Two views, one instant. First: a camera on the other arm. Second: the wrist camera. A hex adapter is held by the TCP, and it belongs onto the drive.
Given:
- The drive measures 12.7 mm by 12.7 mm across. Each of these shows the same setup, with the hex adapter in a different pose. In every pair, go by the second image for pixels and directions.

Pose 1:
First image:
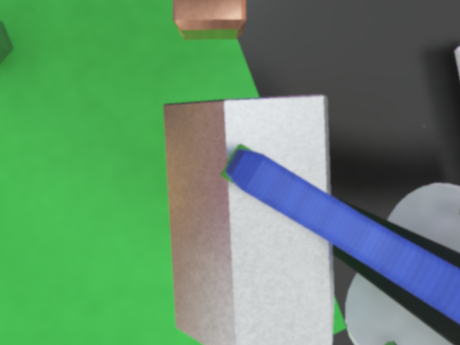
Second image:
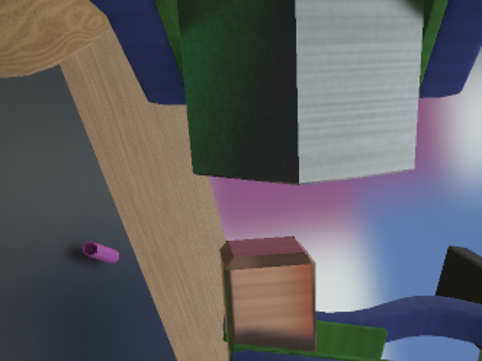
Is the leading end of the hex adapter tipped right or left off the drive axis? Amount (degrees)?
0 degrees
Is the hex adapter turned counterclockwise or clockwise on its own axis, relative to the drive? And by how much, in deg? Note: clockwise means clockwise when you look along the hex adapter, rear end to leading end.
Counterclockwise, 17 degrees
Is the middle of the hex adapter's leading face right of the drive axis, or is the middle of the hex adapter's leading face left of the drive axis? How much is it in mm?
Right, 5.8 mm
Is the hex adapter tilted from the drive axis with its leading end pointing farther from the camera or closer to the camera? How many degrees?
Farther, 3 degrees
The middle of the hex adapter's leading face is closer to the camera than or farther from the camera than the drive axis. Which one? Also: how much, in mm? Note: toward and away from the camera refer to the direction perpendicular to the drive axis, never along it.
Closer, 5.9 mm
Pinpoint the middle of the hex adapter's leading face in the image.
(304, 162)

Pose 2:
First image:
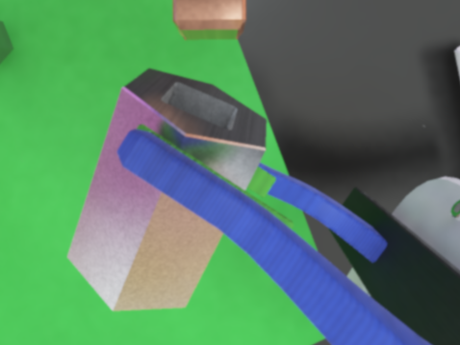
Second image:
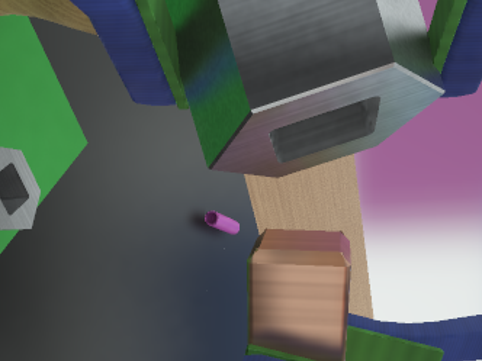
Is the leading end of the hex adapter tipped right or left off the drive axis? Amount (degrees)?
Right, 18 degrees
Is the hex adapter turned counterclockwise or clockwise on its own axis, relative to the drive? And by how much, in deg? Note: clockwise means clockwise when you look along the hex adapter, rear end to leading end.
Counterclockwise, 3 degrees
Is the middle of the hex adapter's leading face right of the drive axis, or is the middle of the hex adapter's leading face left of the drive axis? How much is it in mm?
Right, 2.5 mm
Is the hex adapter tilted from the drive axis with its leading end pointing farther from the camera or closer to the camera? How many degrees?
Closer, 25 degrees
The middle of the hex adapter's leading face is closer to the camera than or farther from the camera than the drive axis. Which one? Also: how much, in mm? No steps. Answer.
Farther, 1.5 mm
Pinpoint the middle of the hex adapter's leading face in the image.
(325, 132)

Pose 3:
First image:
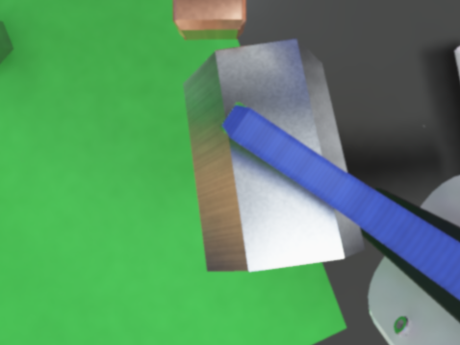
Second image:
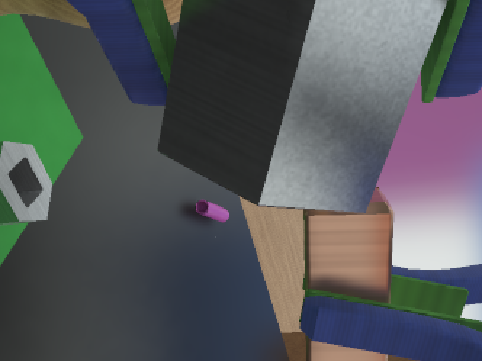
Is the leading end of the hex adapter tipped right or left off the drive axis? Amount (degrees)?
Left, 18 degrees
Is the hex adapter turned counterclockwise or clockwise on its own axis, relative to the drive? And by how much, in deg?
Clockwise, 30 degrees
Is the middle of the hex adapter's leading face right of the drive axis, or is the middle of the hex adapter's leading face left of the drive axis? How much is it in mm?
Left, 10.9 mm
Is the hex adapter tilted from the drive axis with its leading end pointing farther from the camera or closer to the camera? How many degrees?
Farther, 8 degrees
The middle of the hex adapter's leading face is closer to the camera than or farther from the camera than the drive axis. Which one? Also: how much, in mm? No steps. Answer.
Closer, 8.6 mm
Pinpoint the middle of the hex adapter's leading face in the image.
(267, 165)

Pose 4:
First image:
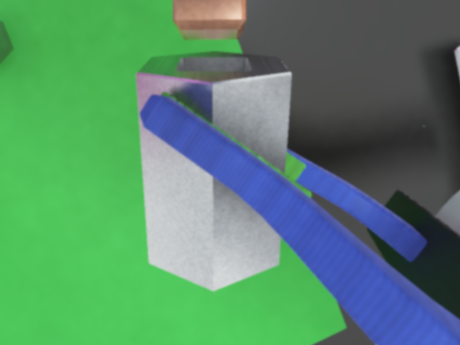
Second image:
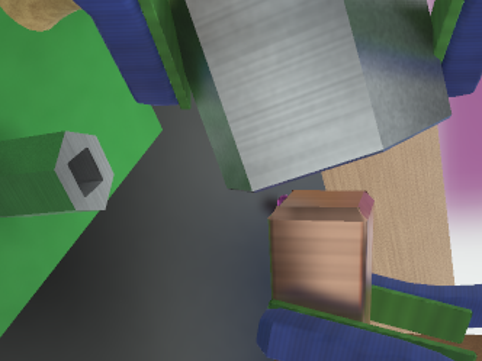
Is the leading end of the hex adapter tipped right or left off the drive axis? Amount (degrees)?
Right, 17 degrees
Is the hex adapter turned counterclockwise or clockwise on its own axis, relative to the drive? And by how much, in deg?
0 degrees
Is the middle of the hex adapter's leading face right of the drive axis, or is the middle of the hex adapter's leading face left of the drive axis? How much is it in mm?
Right, 1.2 mm
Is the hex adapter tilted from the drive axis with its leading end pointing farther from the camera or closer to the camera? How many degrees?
Closer, 3 degrees
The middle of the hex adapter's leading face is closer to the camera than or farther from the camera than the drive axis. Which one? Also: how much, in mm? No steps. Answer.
Closer, 0.8 mm
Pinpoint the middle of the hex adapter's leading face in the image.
(333, 155)
